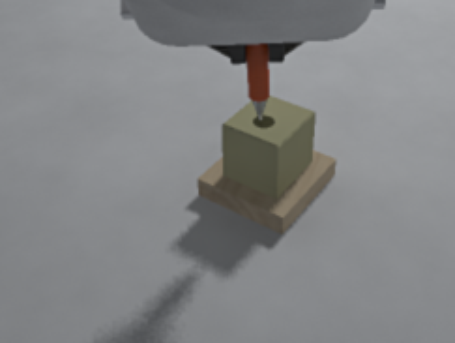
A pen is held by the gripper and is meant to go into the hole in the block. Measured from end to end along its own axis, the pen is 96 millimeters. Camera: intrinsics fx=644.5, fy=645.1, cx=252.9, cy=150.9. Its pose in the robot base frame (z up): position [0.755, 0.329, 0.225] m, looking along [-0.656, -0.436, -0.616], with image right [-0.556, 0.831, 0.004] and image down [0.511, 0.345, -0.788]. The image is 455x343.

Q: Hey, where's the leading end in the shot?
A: [260, 119]
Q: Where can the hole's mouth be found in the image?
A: [263, 121]
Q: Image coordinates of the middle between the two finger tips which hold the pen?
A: [257, 55]
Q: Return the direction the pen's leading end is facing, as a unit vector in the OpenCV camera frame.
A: [0.05, 0.78, 0.62]
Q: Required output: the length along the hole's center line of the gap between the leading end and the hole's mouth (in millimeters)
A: 6.6 mm
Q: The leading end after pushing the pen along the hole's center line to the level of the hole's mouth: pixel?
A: [260, 130]
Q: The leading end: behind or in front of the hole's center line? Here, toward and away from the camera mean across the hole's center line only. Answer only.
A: in front
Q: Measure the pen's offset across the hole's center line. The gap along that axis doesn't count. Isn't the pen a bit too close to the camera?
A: Yes
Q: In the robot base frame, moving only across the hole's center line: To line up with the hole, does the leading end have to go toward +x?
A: no
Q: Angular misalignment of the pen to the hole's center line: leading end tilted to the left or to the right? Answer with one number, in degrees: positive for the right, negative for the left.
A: 3
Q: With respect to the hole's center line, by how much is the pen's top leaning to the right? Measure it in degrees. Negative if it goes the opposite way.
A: -3
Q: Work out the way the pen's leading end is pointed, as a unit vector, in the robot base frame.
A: [-0.03, 0.04, -1.00]
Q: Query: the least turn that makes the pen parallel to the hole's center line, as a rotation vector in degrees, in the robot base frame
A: [-2, -2, 0]
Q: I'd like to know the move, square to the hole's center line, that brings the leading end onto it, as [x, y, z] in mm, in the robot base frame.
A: [-7.1, -2.5, 0.0]
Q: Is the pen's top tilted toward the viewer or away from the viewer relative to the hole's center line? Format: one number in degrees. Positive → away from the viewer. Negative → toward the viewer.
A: 0
